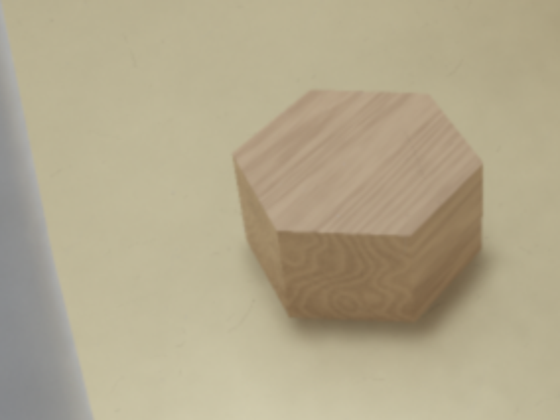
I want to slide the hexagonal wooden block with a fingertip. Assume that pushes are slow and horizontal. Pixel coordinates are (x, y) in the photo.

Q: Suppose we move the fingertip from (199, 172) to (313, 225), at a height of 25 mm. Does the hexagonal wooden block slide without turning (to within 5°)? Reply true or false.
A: false
